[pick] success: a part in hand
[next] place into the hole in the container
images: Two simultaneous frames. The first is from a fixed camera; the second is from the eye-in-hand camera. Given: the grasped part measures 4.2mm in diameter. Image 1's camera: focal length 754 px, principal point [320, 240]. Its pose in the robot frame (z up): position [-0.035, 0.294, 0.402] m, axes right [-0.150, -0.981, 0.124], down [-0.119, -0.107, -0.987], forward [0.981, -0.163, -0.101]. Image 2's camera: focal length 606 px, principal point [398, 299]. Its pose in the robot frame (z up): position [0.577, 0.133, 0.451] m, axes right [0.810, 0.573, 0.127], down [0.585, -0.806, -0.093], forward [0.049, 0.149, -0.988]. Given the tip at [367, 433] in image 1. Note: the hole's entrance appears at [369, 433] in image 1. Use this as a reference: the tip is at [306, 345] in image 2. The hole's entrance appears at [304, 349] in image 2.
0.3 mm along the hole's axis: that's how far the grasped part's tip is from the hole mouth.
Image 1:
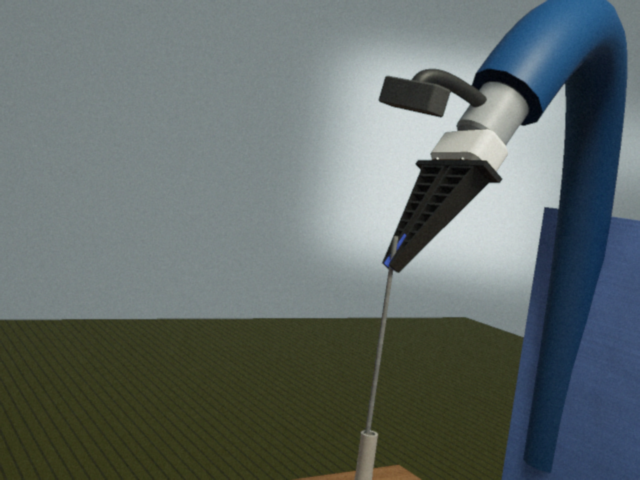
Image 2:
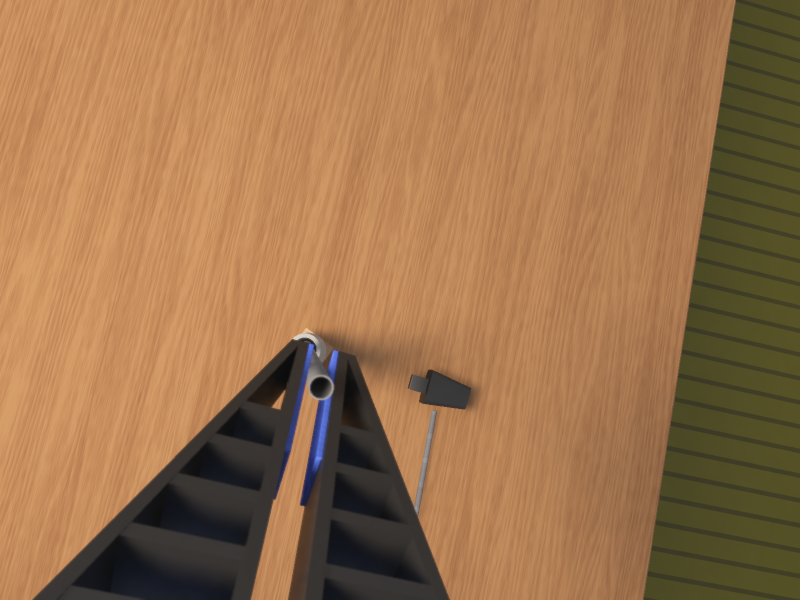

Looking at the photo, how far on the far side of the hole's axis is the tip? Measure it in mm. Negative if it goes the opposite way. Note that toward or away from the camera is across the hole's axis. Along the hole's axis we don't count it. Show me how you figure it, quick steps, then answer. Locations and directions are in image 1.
Tip at [367, 433], hole at [369, 433]
Gap along the axis ≈ 0.3 mm
Pushed straight in, it lands at [367, 433]
Its miss has a component of 0.3 px closer to the camera
Scale that way ≈ 0.4 px/mm
Offset = 0.3 / 0.4 = 0.7 mm
Answer: -0.7
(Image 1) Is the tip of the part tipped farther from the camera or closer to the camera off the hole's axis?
closer
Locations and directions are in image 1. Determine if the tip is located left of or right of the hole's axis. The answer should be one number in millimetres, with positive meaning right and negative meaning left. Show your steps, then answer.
Tip at [367, 433], hole at [369, 433]
Gap along the axis ≈ 0.3 mm
Pushed straight in, it lands at [367, 433]
Its miss has a component of 2.1 px left
Scale that way ≈ 1.18 px/mm
Offset = 2.1 / 1.18 = 1.8 mm
Answer: -1.8
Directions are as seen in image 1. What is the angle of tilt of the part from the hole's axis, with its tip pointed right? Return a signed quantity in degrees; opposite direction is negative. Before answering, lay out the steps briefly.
Tip at [367, 433]
50 mm back along its center line: [375, 375]
If it were straight, that would be at [375, 376]
The difference has a component of 0.5 px right
At about 1.19 px/mm, that's 0.5 / 1.19 = 0.4 mm
Its rear end leans asin(0.4 / 50) = 0° that way
Answer: 0
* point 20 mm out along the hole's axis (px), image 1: [372, 410]
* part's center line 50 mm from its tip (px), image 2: [308, 351]
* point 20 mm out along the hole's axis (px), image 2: [303, 348]
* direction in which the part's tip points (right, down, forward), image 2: [-0.16, 0.03, 0.99]
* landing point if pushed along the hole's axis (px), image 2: [306, 345]
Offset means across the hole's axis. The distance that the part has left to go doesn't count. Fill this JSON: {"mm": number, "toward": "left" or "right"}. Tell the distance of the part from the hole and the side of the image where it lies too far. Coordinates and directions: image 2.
{"mm": 0.9, "toward": "right"}
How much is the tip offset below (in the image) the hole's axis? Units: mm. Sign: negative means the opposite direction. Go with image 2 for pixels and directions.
-1.8
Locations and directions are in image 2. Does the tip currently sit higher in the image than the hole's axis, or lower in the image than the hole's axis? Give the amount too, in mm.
higher, 1.8 mm
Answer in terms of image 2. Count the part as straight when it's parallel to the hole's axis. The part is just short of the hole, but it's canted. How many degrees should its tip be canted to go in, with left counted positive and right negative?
-2°
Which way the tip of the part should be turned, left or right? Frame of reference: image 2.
It should be turned to the right.
